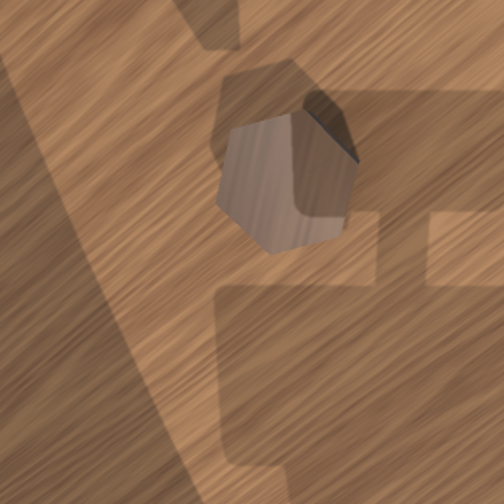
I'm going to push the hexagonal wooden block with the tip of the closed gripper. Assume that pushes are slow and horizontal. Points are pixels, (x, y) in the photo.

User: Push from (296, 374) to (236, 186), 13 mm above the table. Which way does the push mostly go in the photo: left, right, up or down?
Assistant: up

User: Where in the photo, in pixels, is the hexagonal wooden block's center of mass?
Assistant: (291, 180)

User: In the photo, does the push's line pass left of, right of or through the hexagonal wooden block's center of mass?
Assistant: Left of it

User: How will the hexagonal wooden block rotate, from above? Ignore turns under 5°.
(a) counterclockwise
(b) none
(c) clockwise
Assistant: c
